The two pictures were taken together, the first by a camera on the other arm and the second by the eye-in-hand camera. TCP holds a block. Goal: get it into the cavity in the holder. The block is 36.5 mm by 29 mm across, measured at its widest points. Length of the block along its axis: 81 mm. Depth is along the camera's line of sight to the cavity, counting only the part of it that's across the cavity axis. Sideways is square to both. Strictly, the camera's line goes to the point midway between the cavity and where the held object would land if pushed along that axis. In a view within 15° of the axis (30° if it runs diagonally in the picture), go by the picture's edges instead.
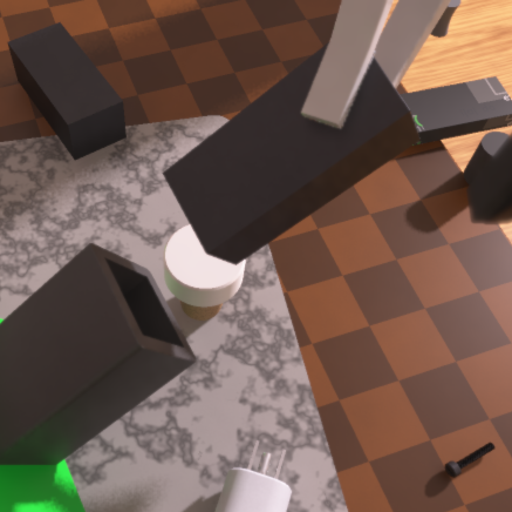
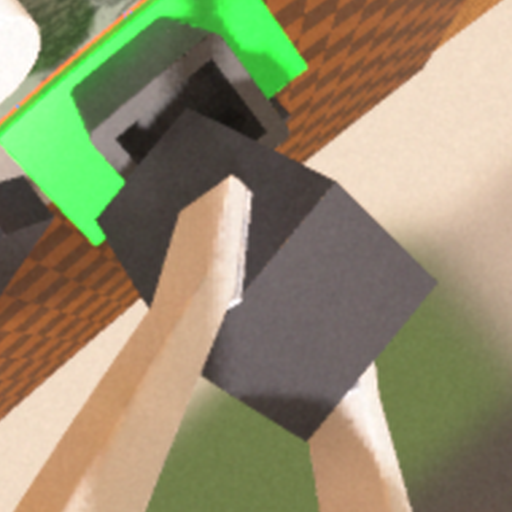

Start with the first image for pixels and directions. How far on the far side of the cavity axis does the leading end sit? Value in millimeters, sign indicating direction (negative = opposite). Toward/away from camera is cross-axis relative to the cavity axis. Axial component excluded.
9
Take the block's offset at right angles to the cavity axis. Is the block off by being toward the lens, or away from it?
Away from the lens, 9 mm.
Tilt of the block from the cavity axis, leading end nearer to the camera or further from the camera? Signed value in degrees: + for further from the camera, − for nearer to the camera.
2
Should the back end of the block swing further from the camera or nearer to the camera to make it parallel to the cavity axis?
Further
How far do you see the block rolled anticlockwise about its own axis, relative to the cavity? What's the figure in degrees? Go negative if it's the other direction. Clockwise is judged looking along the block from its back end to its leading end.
9
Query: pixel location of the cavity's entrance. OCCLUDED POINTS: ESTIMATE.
[145, 303]
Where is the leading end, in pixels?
[200, 221]
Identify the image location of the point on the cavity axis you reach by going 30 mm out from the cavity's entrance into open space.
[202, 257]
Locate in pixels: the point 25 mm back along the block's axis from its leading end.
[253, 182]
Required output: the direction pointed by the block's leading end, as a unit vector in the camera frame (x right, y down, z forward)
[-0.78, 0.50, 0.37]
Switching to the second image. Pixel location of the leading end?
[180, 197]
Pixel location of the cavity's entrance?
[192, 135]
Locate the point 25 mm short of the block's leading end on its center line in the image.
[210, 224]
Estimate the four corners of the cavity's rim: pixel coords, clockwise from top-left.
[114, 139], [212, 58], [267, 132], [175, 209]
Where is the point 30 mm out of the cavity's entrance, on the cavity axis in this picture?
[218, 159]
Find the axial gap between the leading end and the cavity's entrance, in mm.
36
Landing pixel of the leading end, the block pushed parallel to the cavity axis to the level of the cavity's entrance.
[155, 162]
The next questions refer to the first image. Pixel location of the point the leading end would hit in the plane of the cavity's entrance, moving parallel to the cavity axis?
[133, 277]
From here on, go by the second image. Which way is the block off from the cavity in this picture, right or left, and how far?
Left, 12 mm
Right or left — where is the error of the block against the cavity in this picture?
Left
